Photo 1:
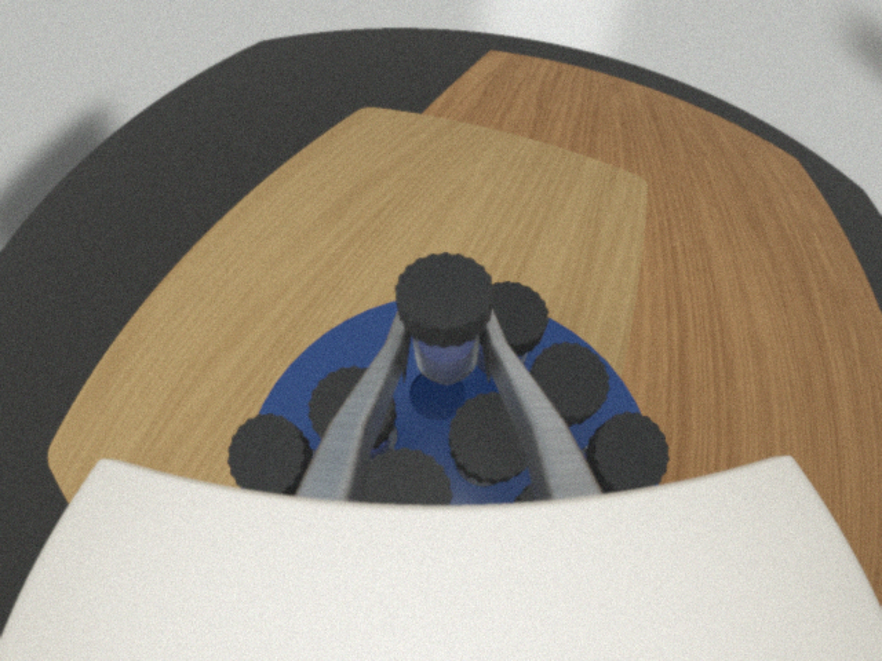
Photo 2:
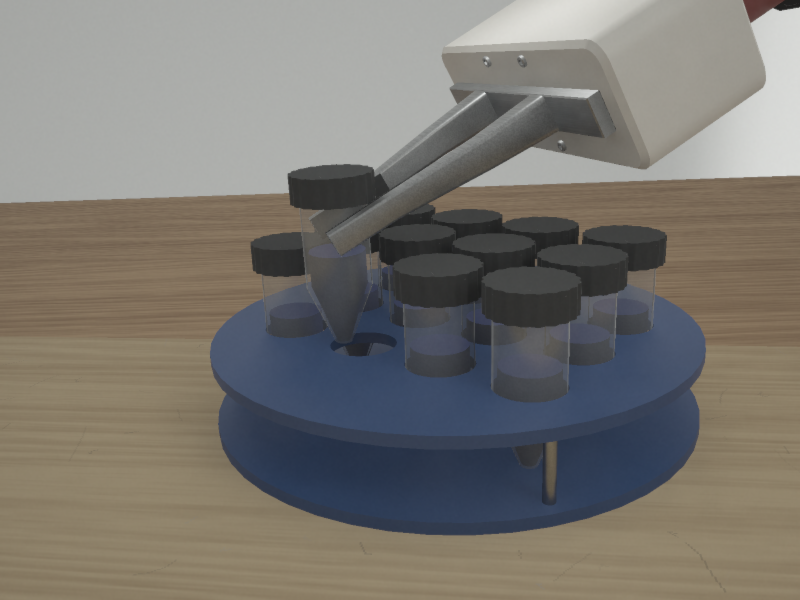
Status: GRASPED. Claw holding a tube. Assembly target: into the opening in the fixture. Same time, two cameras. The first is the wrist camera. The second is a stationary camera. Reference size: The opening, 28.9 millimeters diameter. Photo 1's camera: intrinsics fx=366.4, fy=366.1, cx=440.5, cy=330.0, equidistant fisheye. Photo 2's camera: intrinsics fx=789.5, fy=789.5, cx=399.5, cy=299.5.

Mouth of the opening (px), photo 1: [437, 393]
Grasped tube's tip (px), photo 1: [447, 379]
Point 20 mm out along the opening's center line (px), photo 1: [436, 377]
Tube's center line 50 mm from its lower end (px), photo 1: [445, 325]
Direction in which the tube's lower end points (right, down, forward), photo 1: [0.03, 0.55, 0.84]
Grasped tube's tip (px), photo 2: [344, 340]
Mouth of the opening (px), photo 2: [363, 343]
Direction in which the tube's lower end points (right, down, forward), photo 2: [0.05, 0.94, 0.33]
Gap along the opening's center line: 0.9 mm
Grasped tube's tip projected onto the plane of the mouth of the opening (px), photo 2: [344, 342]
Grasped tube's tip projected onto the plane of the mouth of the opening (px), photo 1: [447, 380]
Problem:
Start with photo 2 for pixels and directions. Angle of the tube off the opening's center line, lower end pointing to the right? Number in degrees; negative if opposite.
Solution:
1
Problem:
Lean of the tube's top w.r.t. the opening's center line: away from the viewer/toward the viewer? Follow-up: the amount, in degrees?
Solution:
Toward, 1 degree
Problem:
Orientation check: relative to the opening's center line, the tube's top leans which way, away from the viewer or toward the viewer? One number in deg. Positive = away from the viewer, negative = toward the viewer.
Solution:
-1
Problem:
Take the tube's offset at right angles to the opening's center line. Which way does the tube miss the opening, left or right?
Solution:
left
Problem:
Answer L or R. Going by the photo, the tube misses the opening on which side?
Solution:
L
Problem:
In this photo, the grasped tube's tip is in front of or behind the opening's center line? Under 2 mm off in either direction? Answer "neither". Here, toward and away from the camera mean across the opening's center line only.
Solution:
Behind
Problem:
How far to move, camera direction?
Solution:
3.1 mm toward the camera.
